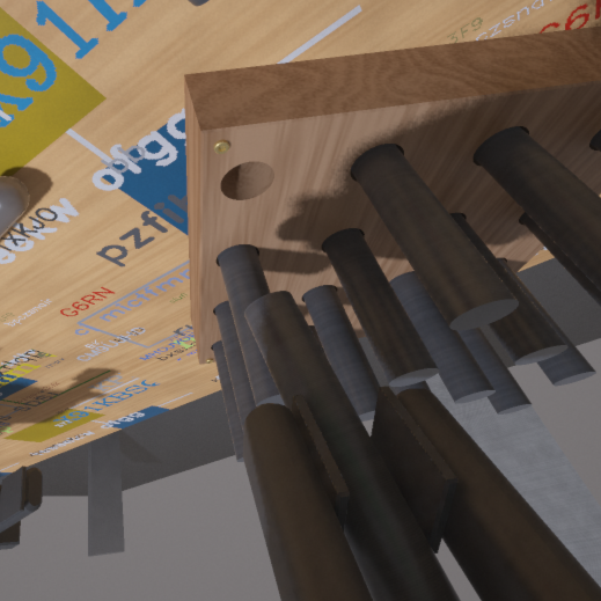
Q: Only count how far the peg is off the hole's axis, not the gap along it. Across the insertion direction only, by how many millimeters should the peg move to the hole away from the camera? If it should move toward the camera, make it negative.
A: -18 mm
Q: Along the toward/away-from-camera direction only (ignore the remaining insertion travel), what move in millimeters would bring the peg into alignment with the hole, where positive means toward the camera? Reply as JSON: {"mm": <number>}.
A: {"mm": 18}
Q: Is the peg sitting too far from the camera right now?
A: Yes
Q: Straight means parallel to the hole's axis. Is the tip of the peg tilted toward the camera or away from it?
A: toward
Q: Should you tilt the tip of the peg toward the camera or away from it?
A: away
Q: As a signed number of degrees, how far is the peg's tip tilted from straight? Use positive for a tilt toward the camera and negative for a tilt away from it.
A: +3°
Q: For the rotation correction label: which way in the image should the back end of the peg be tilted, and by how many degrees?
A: Left, 8°
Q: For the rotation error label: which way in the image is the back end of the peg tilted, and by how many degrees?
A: Right, 8°
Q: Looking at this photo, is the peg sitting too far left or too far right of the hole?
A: It's sitting too far left.
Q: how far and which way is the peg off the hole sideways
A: 6 mm left
